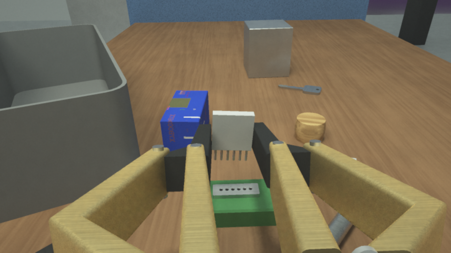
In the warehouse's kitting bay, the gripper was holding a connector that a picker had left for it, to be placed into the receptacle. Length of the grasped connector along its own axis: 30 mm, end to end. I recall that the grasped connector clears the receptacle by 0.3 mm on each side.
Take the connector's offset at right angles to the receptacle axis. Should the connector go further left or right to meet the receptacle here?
right
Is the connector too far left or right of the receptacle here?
left
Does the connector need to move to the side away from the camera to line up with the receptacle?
No
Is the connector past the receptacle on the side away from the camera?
Yes
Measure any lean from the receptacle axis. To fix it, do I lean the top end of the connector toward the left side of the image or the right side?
Left side
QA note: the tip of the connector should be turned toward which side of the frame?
Right
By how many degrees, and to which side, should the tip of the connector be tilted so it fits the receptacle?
4° to the right
